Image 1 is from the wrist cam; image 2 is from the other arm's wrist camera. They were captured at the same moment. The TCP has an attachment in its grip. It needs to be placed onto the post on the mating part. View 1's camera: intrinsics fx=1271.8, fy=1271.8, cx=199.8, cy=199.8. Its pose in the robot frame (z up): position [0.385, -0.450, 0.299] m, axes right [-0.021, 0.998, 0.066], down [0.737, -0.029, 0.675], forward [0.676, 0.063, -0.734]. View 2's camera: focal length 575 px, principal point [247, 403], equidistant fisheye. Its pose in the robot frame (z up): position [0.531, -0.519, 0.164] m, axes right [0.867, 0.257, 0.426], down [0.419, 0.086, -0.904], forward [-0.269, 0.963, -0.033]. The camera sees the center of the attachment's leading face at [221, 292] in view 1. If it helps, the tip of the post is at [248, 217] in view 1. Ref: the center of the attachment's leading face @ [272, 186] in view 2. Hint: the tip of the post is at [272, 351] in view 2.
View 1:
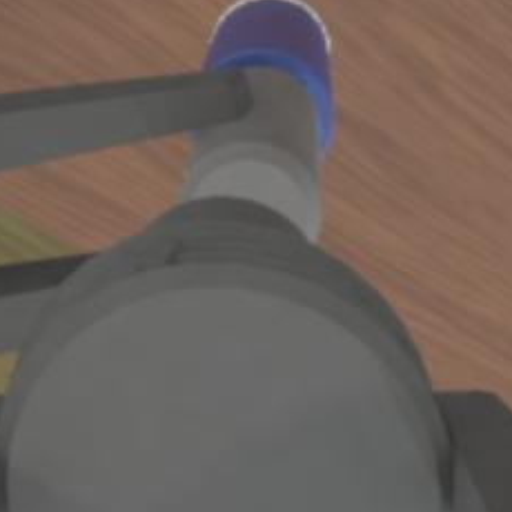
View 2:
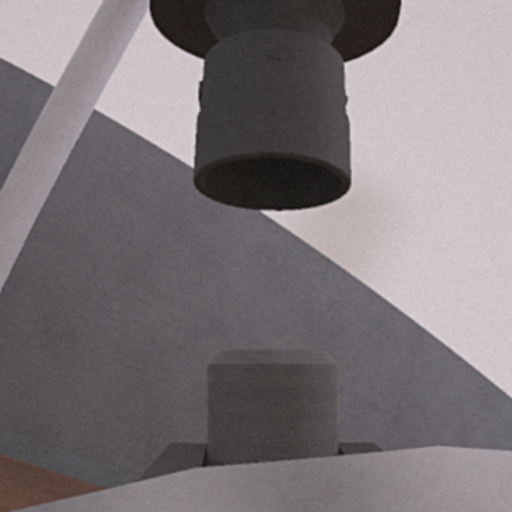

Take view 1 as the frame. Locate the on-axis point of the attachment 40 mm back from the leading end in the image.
[223, 467]

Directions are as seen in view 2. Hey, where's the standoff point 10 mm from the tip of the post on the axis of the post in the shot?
[272, 287]

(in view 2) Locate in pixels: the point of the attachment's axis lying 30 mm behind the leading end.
[274, 35]

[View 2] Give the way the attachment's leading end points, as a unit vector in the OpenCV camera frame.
[-0.03, 1.00, 0.00]

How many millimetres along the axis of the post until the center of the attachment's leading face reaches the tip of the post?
26.1 mm

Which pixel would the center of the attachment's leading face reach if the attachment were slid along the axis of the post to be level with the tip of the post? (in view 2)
[272, 350]

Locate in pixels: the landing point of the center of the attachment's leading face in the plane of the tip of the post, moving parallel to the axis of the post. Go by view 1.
[233, 219]

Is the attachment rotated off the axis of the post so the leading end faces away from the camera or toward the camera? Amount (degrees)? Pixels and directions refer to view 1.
0°

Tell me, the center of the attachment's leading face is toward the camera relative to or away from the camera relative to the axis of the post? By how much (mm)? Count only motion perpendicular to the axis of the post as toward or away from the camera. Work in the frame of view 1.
Away, 0.7 mm

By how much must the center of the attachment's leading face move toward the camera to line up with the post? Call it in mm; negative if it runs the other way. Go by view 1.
0.7

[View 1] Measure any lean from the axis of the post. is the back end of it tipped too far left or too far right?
right

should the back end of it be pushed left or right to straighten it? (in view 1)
left
